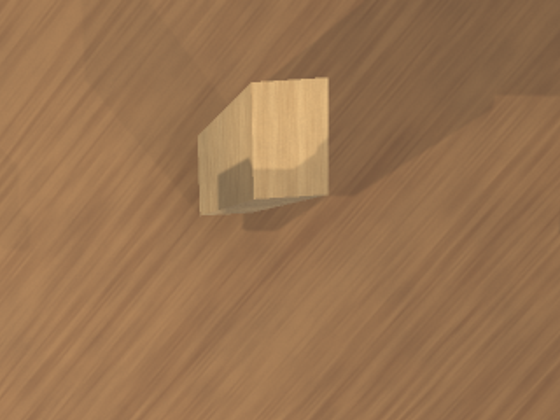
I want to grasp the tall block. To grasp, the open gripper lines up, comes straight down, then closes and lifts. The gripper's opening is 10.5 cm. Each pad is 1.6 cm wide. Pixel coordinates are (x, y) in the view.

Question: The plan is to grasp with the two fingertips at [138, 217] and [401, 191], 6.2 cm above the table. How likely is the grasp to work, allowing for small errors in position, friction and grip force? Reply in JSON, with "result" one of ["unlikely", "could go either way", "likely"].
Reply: {"result": "likely"}
